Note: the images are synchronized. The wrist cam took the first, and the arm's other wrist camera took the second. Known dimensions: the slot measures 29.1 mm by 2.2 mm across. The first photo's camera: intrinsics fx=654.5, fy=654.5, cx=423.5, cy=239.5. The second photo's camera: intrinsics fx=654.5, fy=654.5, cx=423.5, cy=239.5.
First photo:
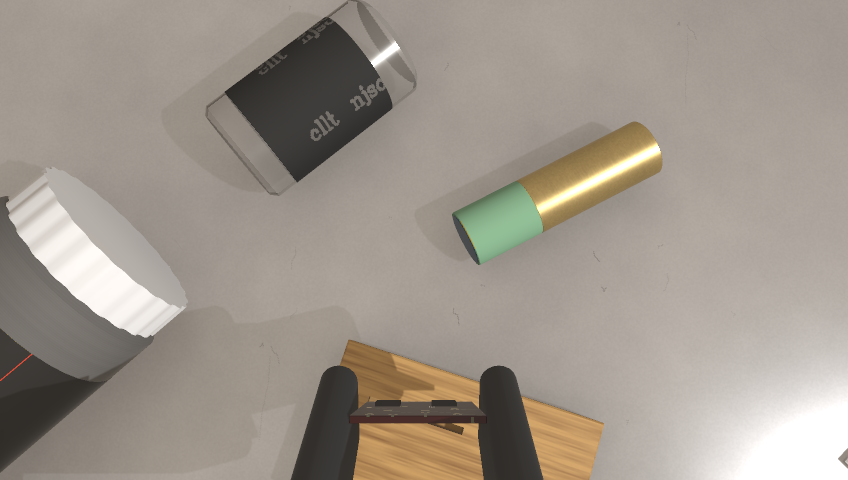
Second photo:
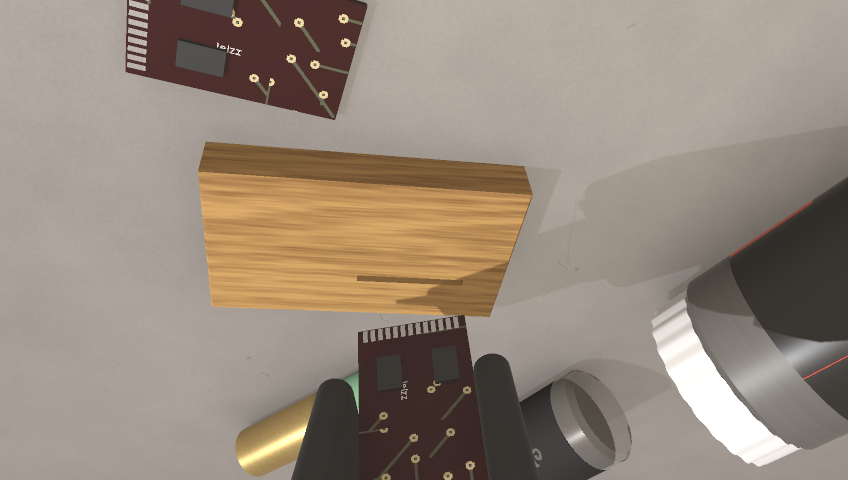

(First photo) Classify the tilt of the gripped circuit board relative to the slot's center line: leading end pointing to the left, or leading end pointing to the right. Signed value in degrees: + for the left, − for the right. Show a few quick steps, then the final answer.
Leading end at (419, 404)
30 mm back along its center line: (418, 413)
If it were straight, that would be at (418, 413)
The difference has a component of 0.0 px to the left
At about 4.35 px/mm, that's 0.0 / 4.35 = 0.0 mm
Its back end leans asin(0.0 / 30) = 0° that way
Answer: 0
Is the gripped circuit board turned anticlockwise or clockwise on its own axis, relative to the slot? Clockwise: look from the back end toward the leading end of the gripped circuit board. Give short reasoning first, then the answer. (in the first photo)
Across its leading end, its midline runs from (367, 404) to (471, 404)
Matched to the slot, that would run from (370, 387) to (468, 420)
So it's rolled about 18° anticlockwise
Answer: anticlockwise
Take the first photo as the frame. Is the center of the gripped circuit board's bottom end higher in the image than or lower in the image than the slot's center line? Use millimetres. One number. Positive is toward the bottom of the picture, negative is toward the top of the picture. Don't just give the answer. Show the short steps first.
Leading end at (419, 404), slot at (415, 415)
Gap along the axis ≈ 11.9 mm
Pushed straight in, it lands at (419, 401)
Its miss has a component of 14.1 px toward the top of the picture
Scale that way ≈ 3.52 px/mm
Offset = 14.1 / 3.52 = 4.0 mm
Answer: -4.0
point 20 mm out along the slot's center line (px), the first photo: (414, 422)
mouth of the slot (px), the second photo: (410, 280)
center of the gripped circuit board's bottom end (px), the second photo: (411, 324)
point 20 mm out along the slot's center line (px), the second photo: (415, 339)
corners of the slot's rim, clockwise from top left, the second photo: (357, 275), (463, 280), (461, 285), (356, 280)
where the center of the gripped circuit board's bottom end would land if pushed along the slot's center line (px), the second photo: (408, 290)
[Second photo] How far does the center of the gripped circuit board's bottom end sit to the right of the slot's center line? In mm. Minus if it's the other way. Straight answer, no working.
-0.8
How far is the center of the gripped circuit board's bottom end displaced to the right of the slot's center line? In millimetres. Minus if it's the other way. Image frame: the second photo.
-0.8
